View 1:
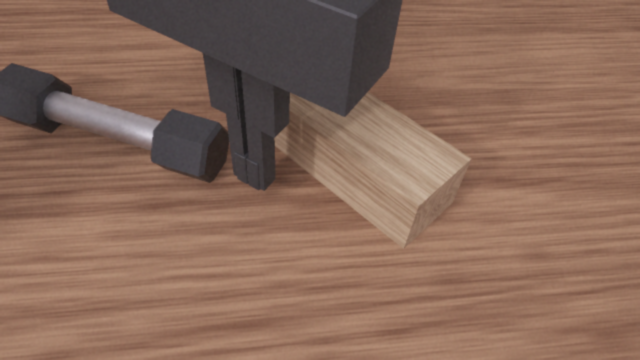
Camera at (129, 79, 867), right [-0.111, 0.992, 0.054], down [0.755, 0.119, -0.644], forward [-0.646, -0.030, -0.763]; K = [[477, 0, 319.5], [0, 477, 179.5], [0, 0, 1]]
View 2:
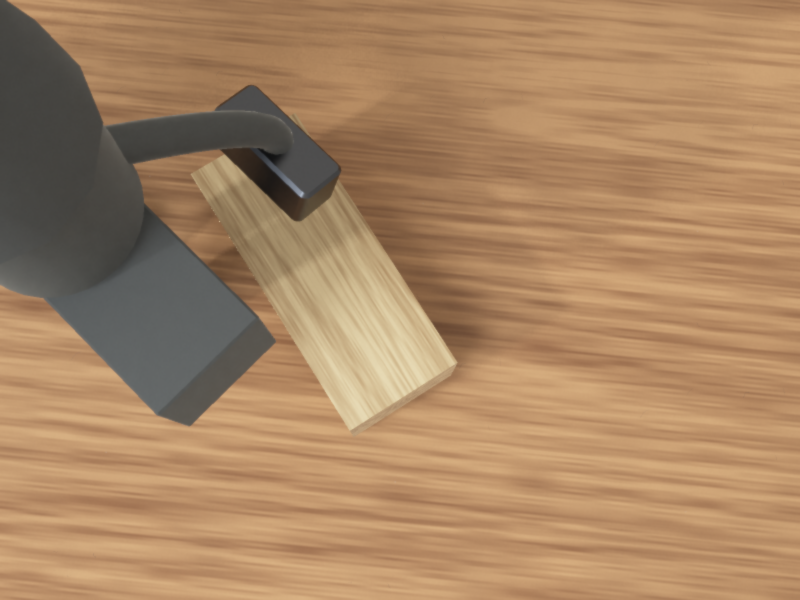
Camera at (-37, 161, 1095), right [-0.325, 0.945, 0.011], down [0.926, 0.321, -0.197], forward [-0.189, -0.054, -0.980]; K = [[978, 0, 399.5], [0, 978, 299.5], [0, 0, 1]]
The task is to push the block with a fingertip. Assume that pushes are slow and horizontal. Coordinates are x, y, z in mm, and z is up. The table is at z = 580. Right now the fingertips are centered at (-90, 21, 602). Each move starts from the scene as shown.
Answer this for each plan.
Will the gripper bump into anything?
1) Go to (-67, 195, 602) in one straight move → Yes
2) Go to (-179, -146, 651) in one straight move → Yes
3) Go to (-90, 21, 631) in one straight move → No
